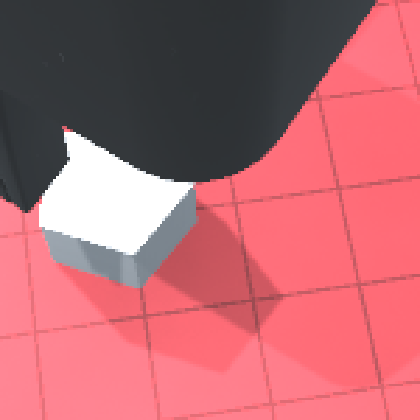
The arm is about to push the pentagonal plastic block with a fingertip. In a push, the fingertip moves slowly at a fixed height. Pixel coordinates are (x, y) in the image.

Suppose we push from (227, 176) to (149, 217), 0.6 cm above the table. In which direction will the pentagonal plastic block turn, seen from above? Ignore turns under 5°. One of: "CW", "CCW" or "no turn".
CW
